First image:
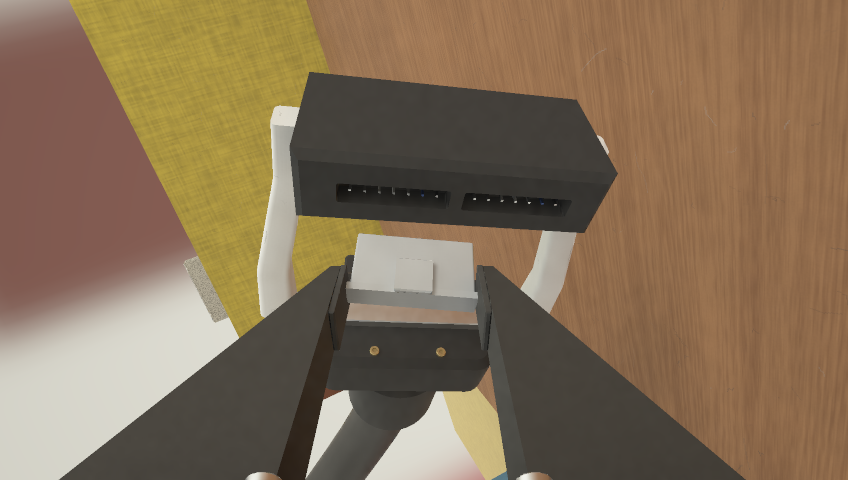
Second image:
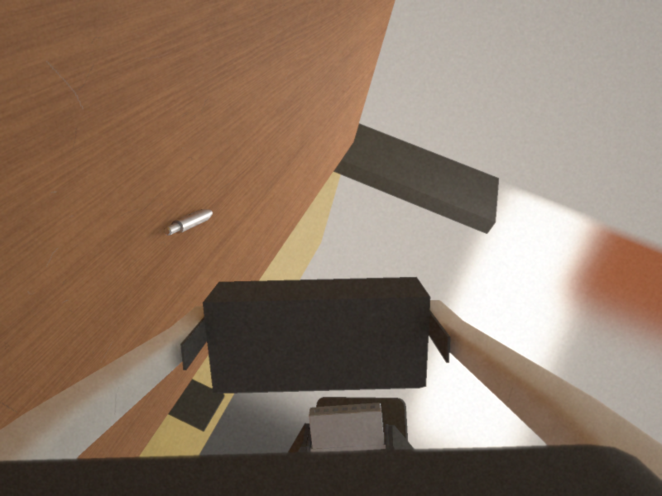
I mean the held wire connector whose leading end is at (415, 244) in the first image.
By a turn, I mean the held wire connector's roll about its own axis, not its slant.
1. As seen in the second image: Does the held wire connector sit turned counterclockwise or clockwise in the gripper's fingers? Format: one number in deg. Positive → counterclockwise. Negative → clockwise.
5
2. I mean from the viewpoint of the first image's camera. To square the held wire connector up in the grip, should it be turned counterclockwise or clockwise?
counterclockwise
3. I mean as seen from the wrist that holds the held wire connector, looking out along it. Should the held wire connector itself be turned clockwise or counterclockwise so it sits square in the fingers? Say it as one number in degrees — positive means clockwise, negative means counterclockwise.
-5
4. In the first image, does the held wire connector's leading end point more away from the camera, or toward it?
away
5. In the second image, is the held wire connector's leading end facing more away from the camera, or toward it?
toward
